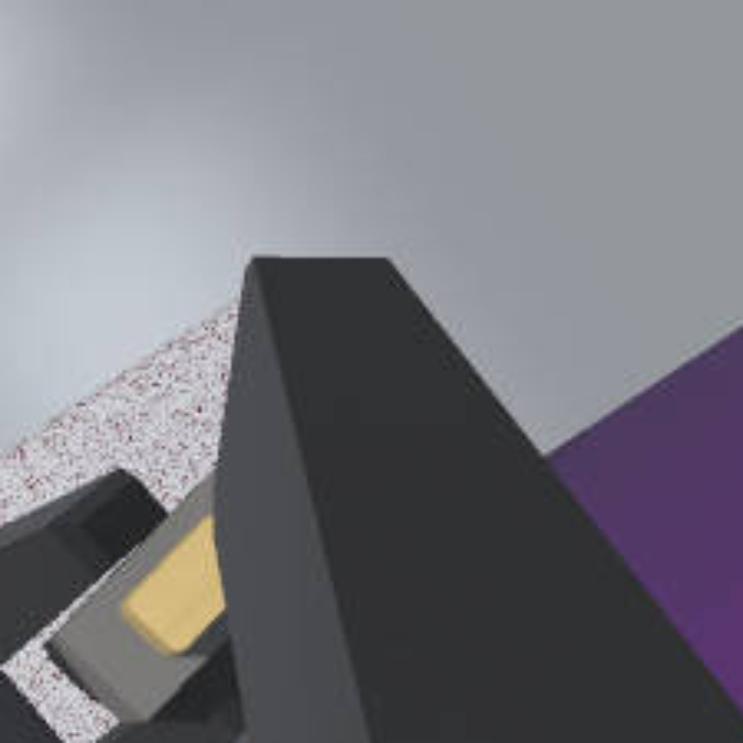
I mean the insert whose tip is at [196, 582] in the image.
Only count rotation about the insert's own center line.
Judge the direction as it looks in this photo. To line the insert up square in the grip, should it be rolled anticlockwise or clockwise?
clockwise

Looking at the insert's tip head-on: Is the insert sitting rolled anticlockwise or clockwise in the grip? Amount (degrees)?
anticlockwise, 4 deg

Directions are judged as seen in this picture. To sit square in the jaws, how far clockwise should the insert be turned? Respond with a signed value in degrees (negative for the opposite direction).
+4

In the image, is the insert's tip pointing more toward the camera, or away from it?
toward

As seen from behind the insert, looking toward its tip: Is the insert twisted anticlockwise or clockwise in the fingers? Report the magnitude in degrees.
clockwise, 4 deg
